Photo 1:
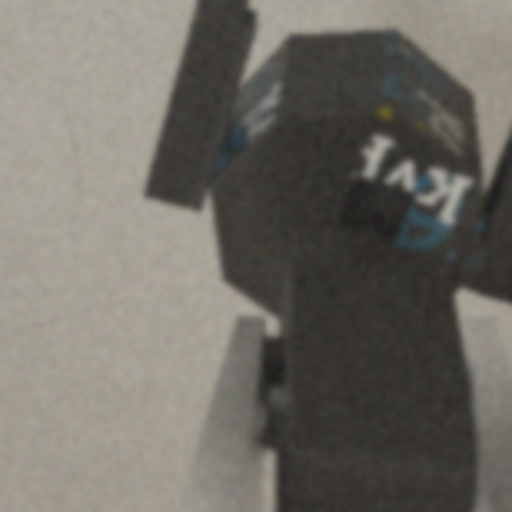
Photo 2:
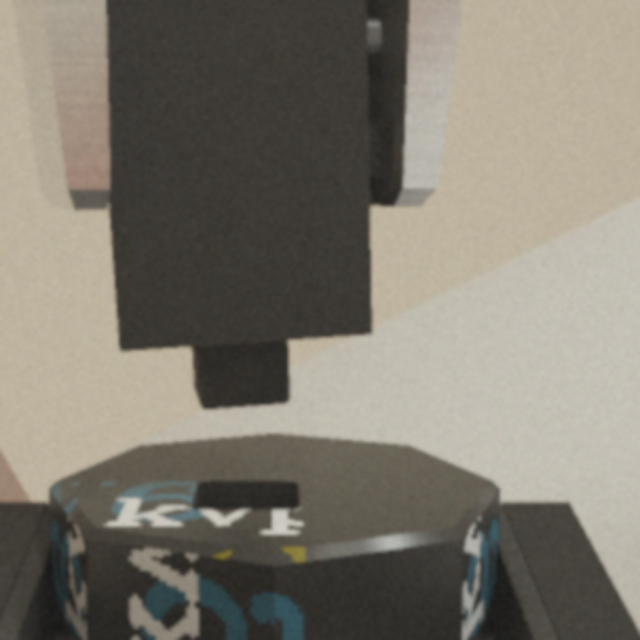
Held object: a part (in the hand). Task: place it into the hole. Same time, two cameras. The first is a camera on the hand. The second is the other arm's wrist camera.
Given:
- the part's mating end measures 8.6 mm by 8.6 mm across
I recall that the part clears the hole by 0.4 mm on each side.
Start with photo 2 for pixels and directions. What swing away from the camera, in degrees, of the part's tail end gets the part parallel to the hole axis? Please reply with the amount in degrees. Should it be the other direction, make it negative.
3
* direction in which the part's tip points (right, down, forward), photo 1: [-0.05, -0.59, 0.80]
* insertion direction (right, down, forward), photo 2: [0.00, 0.99, 0.17]
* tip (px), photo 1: [360, 289]
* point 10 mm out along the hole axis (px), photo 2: [246, 385]
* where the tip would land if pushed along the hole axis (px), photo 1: [360, 261]
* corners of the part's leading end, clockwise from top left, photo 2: [195, 390], [276, 384], [289, 403], [202, 410]
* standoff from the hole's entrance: 7.2 mm
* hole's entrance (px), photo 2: [246, 494]
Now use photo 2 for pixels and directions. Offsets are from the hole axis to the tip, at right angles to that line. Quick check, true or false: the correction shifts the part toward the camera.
True
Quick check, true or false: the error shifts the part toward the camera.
False
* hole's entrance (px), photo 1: [376, 209]
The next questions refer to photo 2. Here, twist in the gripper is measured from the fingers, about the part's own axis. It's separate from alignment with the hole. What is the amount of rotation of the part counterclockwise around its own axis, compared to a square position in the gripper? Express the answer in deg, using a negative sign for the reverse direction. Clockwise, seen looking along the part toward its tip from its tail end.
-10
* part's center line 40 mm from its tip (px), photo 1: [375, 466]
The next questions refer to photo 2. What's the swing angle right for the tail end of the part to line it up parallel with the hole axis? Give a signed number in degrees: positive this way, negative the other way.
2
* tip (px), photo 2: [241, 396]
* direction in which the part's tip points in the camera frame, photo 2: [0.04, 0.97, 0.23]
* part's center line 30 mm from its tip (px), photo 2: [226, 77]
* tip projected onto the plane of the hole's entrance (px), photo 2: [241, 468]
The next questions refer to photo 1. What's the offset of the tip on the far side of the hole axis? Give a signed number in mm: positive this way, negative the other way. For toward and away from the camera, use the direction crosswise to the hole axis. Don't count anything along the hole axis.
9.1
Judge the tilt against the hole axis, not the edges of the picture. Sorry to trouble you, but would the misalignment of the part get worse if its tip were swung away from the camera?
Yes
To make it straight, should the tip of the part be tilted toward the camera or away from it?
The tip should be tilted 2° toward the camera.
